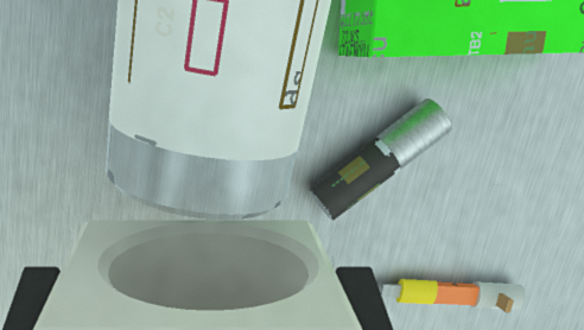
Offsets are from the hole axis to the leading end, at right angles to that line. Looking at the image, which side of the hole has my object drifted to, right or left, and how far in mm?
Left, 2.8 mm
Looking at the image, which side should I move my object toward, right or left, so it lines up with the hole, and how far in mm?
Right, 2.8 mm
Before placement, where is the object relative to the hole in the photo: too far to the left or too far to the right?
It's too far to the left.
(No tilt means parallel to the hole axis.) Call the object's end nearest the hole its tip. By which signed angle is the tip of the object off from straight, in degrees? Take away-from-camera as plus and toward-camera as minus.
+2°
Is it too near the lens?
No
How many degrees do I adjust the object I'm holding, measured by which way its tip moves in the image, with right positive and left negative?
8°
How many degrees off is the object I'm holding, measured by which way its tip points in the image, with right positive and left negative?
-8°
